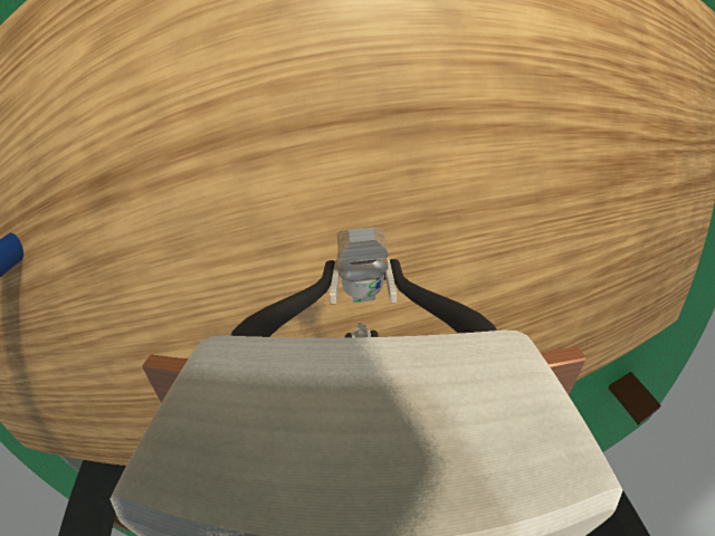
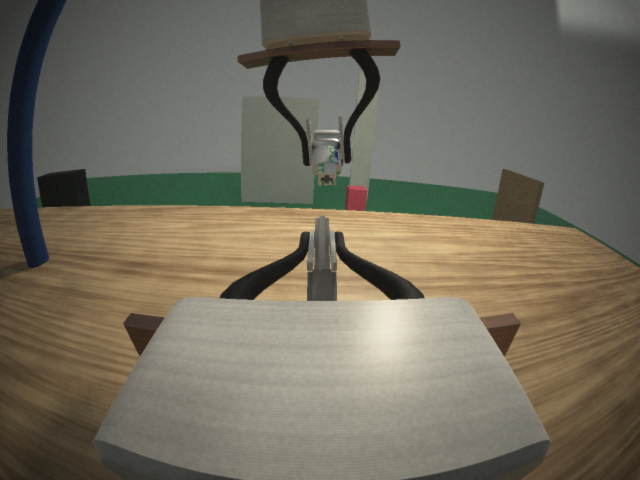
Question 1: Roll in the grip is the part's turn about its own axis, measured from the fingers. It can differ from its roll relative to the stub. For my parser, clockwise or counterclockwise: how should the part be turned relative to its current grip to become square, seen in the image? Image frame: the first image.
clockwise
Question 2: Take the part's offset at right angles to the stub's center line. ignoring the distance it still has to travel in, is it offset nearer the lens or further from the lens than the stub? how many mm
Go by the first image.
further from the lens, 7.8 mm
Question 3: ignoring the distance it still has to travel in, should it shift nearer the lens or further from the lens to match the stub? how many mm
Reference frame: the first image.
nearer the lens, 7.8 mm
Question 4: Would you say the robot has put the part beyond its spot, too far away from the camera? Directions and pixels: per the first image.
Yes
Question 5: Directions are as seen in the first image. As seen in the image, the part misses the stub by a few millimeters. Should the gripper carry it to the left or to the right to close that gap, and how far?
To the left, 2.7 mm
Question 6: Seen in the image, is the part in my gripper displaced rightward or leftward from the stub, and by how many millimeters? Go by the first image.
Rightward, 2.7 mm
